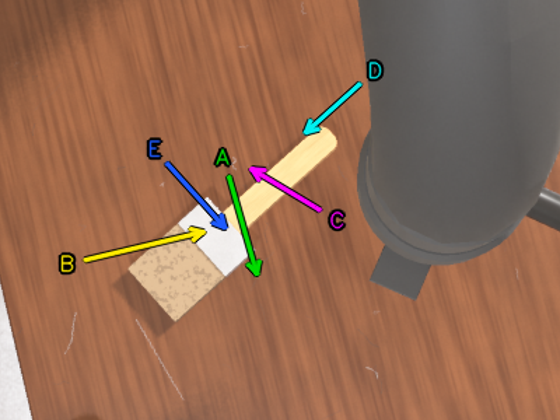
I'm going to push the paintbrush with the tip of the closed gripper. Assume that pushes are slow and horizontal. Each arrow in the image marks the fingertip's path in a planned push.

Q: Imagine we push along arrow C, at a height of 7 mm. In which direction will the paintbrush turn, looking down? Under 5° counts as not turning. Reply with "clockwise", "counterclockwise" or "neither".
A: counterclockwise
